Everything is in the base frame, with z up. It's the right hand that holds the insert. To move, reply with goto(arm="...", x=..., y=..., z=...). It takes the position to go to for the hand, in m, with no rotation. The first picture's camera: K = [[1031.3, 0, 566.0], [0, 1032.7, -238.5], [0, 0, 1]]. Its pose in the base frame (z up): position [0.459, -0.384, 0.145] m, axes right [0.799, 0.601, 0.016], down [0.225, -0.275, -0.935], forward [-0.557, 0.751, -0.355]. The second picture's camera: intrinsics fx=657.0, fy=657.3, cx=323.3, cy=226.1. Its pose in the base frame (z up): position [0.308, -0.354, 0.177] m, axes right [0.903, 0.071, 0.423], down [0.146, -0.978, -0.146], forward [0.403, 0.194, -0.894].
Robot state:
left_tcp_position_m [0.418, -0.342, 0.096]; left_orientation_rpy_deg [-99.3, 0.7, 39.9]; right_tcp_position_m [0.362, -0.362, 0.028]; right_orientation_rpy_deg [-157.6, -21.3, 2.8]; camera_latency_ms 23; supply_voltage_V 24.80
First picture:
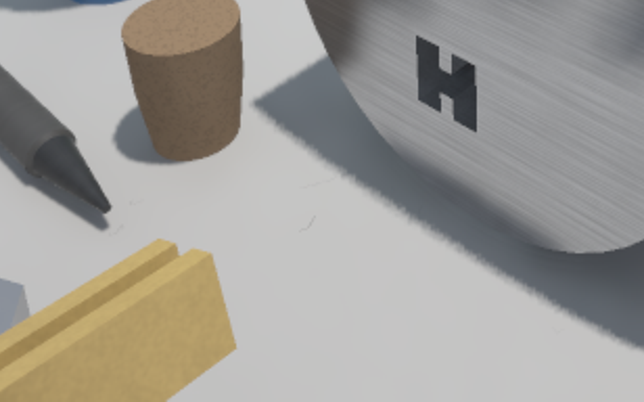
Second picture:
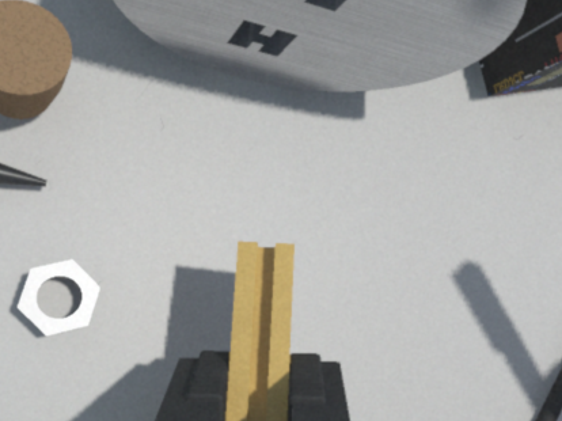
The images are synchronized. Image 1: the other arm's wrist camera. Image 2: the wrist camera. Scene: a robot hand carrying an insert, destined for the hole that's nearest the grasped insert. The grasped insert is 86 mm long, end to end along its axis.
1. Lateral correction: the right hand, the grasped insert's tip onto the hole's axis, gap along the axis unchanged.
goto(arm="right", x=0.356, y=-0.362, z=0.025)
